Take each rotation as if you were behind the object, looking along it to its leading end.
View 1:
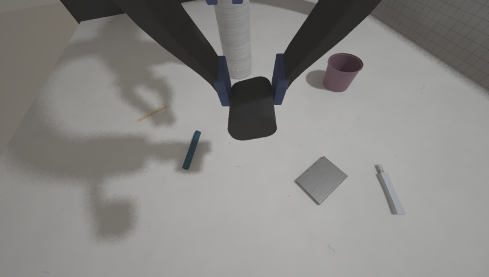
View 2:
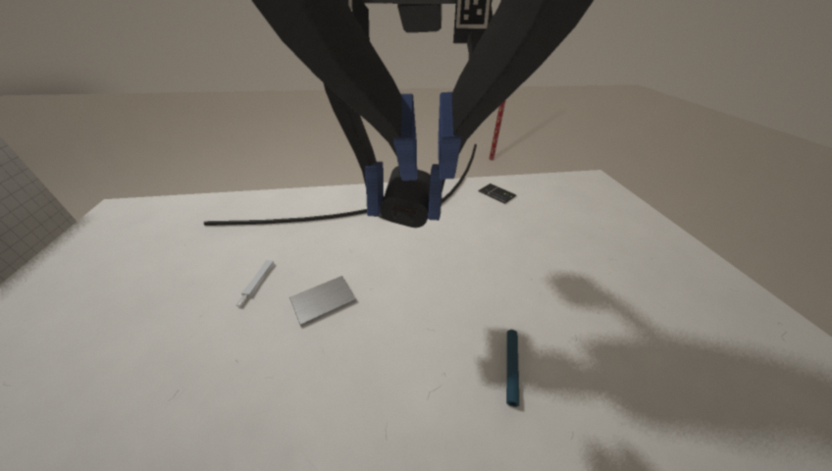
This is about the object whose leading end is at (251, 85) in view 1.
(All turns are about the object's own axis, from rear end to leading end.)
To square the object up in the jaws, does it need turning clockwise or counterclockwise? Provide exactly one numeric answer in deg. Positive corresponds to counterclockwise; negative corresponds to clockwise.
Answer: -15
